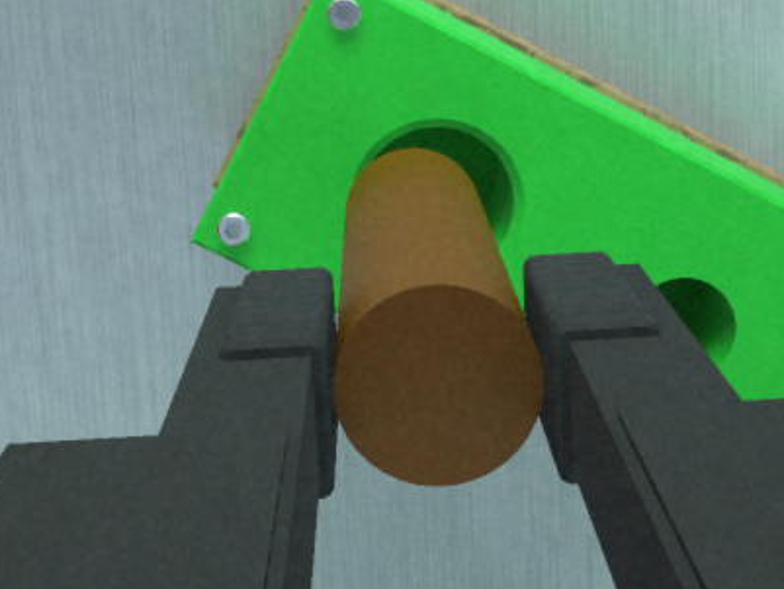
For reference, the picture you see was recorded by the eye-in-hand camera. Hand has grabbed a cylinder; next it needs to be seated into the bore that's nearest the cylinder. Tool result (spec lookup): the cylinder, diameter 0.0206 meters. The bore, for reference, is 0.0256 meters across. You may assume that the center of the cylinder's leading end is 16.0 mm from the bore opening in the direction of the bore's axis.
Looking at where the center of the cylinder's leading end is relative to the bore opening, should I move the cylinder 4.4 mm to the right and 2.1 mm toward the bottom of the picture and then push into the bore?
Yes. It's already straight, so go ahead.
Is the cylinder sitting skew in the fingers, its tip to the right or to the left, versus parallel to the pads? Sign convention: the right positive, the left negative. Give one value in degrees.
0
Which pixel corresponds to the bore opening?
[436, 205]
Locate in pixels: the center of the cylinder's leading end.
[413, 214]
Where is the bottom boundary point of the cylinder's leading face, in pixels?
[412, 280]
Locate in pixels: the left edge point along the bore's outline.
[358, 206]
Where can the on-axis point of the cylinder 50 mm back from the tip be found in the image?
[427, 310]
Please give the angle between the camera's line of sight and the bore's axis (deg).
13 deg
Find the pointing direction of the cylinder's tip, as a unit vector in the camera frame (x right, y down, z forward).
[-0.03, -0.17, 0.99]
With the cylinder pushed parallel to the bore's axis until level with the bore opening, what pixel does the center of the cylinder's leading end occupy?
[409, 193]
